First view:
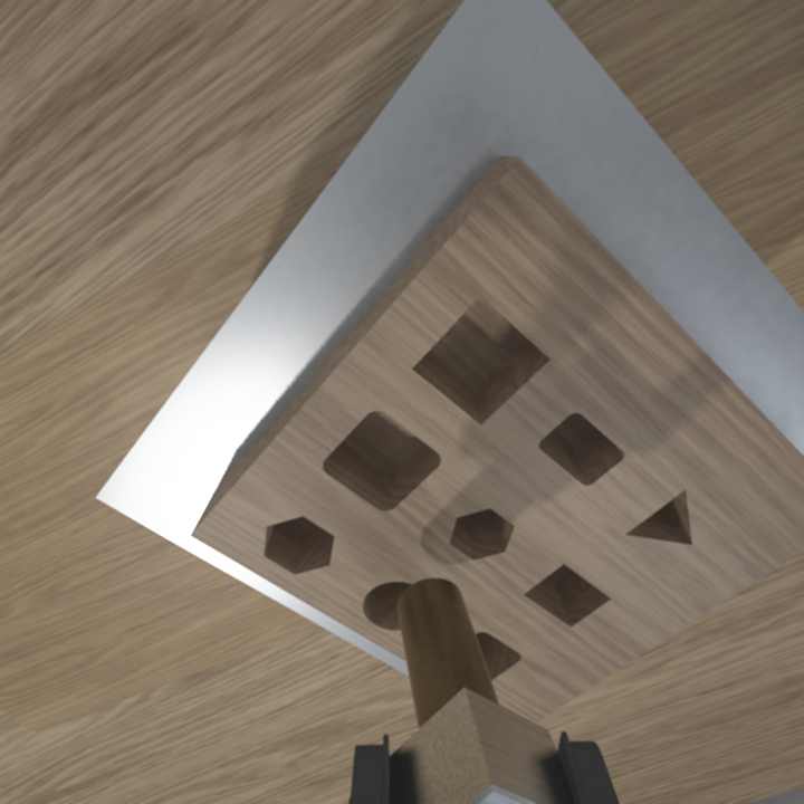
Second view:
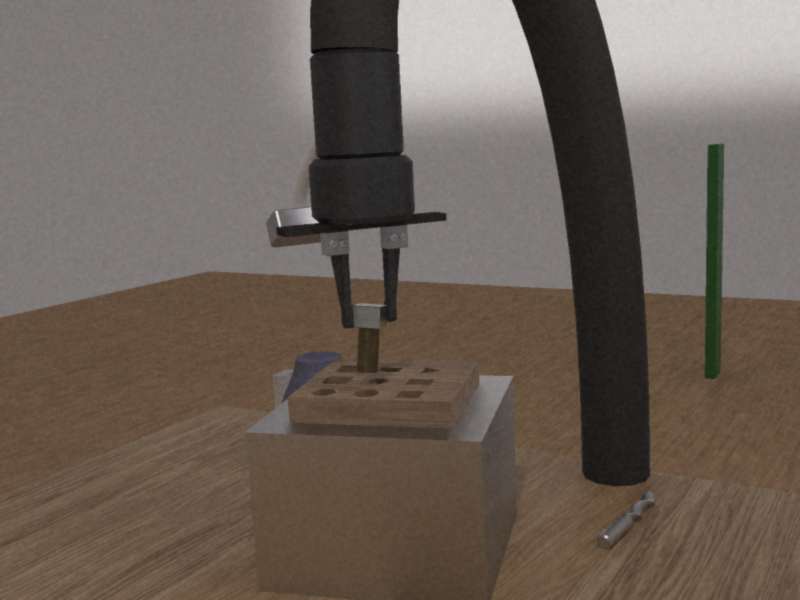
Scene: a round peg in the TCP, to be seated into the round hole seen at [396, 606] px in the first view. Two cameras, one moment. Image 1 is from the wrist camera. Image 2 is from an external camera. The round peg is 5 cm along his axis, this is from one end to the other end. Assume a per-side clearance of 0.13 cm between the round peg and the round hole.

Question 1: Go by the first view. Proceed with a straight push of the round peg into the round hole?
Not yet. Swing the round peg's rear end 8° to the left and 3° further from the camera, pivoting on its tip. Shift the round peg 8.5 mm to the left and 13.9 mm further from the camera. Then push it straight in.
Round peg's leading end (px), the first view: (430, 604)
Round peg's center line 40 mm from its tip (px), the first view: (476, 782)
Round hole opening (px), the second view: (366, 393)
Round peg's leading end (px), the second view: (367, 371)
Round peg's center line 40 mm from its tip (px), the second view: (369, 317)
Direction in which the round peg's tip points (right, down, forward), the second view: [-0.05, 1.00, 0.08]
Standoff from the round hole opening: 12.1 mm
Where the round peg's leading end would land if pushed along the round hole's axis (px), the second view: (368, 387)
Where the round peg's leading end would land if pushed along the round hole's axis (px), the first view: (427, 567)
